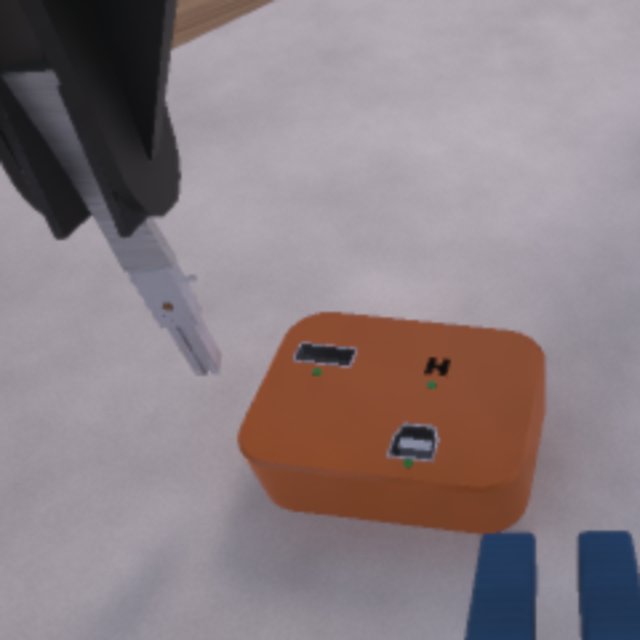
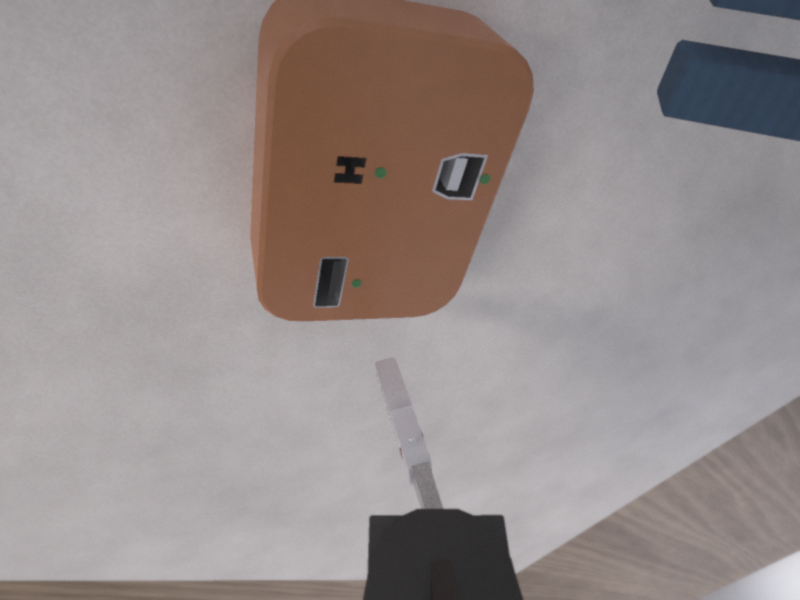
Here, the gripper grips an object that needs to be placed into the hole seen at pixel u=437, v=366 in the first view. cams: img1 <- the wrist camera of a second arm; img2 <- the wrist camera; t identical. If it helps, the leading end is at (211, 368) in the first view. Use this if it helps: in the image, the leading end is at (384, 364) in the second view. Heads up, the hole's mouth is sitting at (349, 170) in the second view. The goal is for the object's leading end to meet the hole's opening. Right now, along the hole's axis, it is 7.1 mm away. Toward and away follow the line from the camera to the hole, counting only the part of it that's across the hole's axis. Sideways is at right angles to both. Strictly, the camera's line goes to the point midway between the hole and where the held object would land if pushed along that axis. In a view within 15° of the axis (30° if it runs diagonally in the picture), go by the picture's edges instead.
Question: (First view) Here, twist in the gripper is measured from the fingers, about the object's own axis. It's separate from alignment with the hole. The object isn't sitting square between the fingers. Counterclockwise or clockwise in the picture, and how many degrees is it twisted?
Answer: Counterclockwise, 5°
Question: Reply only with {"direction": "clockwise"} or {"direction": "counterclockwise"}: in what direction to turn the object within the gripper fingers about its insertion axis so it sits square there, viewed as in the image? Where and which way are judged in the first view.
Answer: {"direction": "clockwise"}
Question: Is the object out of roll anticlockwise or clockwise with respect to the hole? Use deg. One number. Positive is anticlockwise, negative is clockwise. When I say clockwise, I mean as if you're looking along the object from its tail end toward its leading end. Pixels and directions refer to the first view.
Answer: 17
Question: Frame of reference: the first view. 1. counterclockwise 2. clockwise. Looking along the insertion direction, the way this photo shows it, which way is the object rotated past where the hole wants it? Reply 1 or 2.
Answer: 1
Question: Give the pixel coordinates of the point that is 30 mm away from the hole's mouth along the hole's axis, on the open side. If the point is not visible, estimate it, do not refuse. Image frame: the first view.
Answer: (416, 253)
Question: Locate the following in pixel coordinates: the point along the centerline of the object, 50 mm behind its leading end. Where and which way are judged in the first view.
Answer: (71, 128)
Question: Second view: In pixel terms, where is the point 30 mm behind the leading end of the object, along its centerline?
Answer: (427, 493)
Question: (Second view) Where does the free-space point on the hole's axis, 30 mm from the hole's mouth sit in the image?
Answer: (398, 291)
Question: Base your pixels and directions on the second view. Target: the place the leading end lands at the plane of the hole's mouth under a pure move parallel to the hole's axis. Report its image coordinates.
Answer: (377, 340)
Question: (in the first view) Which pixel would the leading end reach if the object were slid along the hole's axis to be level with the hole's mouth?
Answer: (224, 391)
